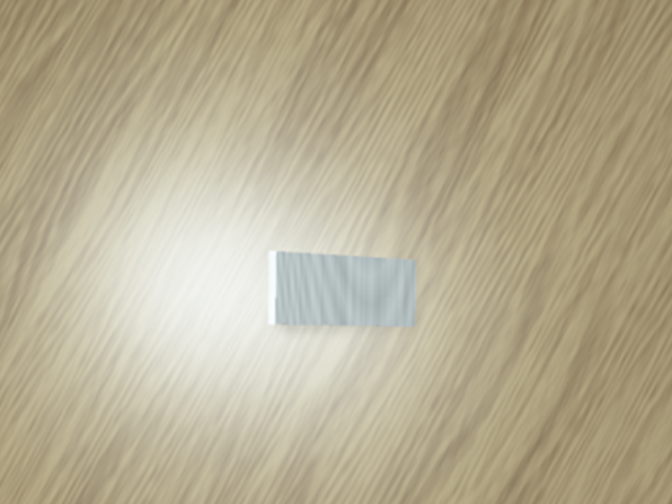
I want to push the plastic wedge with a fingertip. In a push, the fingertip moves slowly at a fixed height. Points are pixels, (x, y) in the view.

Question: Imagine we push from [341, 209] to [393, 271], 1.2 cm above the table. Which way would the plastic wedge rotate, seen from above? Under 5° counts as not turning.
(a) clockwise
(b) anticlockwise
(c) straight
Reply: a
